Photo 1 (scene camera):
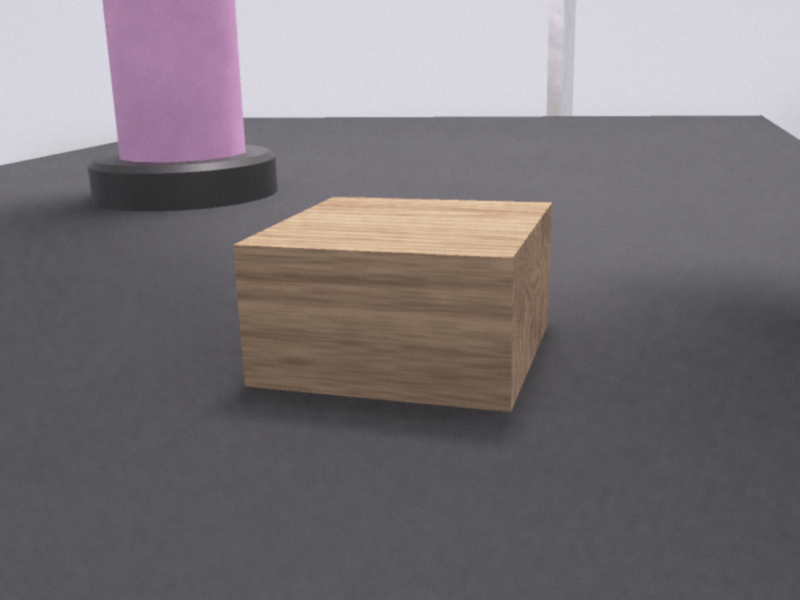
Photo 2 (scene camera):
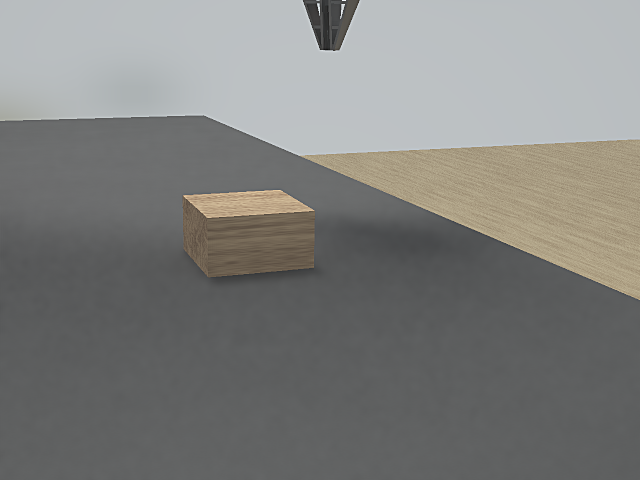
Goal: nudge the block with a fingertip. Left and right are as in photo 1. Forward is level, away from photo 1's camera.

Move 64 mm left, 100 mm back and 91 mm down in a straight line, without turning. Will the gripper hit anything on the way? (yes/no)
no
